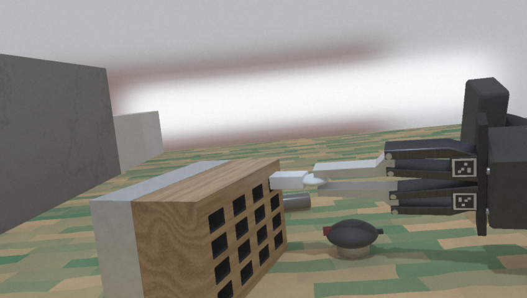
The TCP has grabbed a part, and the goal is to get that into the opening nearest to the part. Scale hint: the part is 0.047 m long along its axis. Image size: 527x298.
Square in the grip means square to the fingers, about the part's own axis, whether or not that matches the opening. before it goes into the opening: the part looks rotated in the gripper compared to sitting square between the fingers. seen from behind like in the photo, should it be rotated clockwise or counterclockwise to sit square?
counterclockwise

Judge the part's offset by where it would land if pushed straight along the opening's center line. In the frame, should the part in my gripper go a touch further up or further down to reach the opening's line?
down
